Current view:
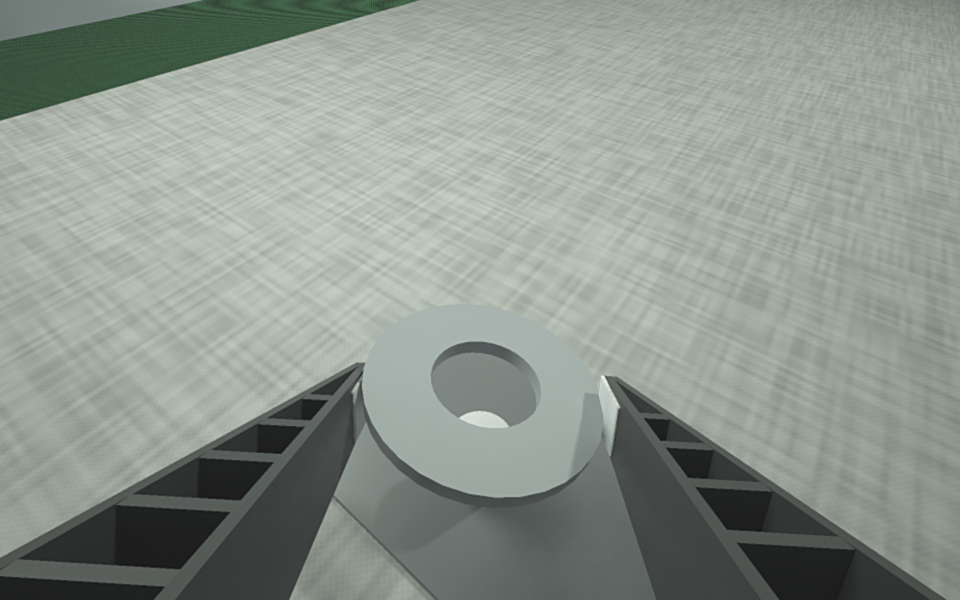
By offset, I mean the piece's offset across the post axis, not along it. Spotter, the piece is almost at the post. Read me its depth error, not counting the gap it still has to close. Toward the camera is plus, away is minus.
+5 mm
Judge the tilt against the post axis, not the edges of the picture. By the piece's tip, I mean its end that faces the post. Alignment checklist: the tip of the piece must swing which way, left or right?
right
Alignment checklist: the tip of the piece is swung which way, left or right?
left
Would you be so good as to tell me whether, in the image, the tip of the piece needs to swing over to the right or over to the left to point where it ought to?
It needs to swing 9° over to the right.
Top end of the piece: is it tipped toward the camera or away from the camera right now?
away
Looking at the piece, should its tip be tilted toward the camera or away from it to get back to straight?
away
